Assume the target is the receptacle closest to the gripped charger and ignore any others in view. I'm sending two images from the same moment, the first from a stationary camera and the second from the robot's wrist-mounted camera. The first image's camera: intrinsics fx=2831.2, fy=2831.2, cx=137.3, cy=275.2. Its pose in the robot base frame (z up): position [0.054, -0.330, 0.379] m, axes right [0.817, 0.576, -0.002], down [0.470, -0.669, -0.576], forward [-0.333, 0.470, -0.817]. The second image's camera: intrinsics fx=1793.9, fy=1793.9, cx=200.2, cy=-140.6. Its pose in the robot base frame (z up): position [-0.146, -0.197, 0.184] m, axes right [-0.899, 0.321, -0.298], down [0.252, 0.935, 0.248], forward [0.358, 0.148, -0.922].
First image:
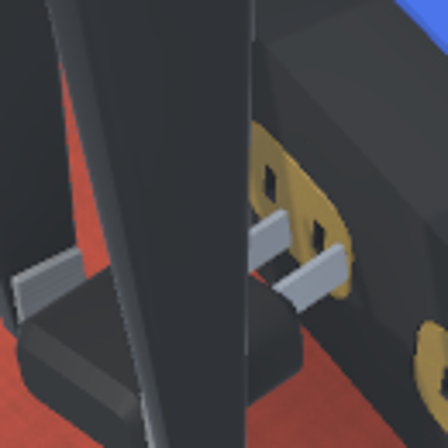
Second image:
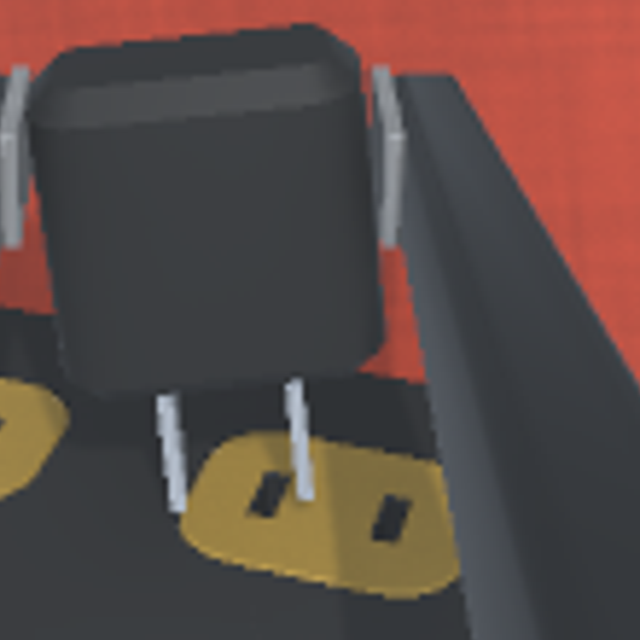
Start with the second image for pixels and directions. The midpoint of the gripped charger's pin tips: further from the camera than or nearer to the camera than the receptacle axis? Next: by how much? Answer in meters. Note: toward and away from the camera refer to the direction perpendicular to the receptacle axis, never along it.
nearer, 0.001 m
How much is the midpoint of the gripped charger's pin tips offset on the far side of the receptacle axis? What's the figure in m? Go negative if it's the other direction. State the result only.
-0.001
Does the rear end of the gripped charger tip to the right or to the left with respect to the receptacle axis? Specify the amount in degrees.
left, 7°
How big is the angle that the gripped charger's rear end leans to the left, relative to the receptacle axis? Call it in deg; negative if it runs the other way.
7
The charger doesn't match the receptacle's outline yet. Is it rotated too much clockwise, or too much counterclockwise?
It's rotated too much counterclockwise.
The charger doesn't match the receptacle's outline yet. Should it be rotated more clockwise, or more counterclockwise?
It should be rotated more clockwise.
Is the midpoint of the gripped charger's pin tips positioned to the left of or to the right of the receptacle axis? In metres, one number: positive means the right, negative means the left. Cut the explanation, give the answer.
-0.009
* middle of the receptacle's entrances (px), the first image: (294, 211)
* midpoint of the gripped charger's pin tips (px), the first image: (316, 242)
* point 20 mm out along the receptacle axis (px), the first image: (187, 270)
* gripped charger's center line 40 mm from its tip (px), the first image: (115, 377)
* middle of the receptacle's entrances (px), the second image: (329, 506)
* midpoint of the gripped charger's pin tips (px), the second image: (242, 489)
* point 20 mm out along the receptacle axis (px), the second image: (337, 330)
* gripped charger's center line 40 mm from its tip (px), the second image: (198, 131)
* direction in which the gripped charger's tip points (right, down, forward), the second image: [0.11, 0.95, 0.29]
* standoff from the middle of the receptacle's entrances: 0.002 m
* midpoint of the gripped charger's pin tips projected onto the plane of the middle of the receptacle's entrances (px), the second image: (242, 507)
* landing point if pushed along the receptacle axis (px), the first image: (327, 236)
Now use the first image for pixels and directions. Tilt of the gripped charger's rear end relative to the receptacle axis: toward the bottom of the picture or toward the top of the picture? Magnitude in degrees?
down, 4°
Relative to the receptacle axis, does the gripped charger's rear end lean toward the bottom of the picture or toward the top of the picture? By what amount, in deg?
down, 4°
